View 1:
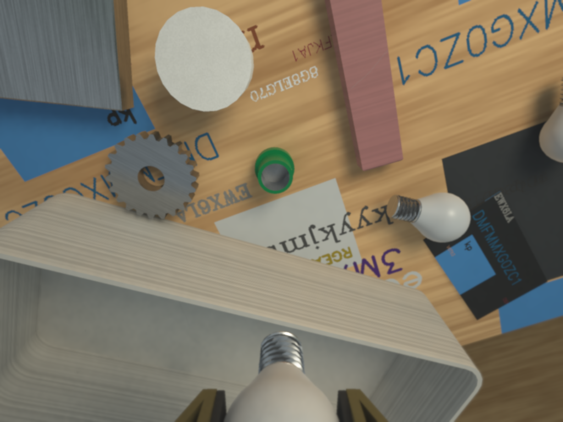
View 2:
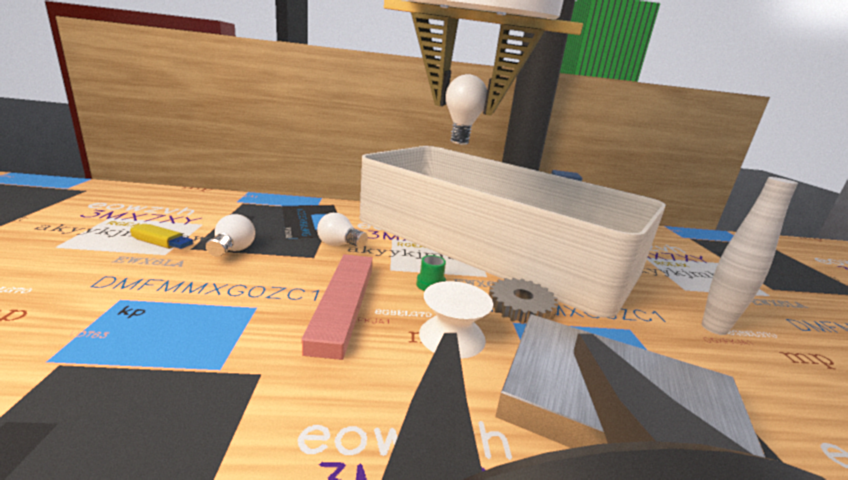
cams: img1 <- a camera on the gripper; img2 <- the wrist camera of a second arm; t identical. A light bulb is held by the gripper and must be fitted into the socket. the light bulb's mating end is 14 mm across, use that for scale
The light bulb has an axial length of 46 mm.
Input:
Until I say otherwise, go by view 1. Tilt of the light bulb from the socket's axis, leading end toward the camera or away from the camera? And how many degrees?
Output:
away, 5°
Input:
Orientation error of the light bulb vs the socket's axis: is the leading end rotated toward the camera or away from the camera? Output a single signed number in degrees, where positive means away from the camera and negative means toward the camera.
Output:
5
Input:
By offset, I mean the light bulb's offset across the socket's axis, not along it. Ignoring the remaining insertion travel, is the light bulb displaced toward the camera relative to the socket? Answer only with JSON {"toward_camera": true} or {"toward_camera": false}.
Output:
{"toward_camera": false}
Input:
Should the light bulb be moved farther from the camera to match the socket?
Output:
No
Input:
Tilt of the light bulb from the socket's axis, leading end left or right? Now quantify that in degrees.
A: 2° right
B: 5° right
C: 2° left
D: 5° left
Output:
A
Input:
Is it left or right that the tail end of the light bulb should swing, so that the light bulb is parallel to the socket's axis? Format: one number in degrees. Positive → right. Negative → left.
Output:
2
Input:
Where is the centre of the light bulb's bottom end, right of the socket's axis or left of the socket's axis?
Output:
left
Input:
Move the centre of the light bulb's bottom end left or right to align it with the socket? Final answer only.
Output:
right
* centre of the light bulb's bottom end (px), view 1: (281, 347)
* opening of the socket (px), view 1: (275, 177)
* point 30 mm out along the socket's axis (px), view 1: (277, 198)
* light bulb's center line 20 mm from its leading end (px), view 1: (281, 400)
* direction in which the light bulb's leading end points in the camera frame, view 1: [0.00, -0.32, 0.95]
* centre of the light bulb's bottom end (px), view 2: (459, 141)
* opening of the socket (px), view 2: (433, 260)
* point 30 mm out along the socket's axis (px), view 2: (438, 222)
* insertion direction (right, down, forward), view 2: [-0.10, 0.91, 0.39]
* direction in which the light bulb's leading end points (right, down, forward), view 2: [-0.12, 0.87, 0.48]
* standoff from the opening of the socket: 82.3 mm
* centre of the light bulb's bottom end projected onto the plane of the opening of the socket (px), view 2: (445, 244)
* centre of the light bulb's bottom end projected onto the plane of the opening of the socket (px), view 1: (274, 232)
